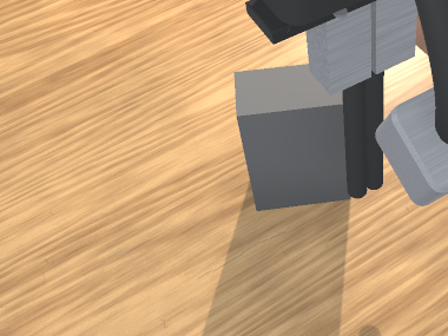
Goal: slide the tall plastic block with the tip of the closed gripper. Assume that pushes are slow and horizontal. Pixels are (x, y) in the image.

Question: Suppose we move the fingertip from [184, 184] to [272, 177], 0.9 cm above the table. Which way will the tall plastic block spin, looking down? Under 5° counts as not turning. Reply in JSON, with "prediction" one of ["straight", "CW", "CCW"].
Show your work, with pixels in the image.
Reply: In the image, it goes mostly right.
The center of mass is at [295, 139]. Projected to the push's height, it's at [300, 174].
The push's line passes through the center of mass.
Pushing right, through the center of mass, slides it with almost no turn.
Answer: {"prediction": "straight"}
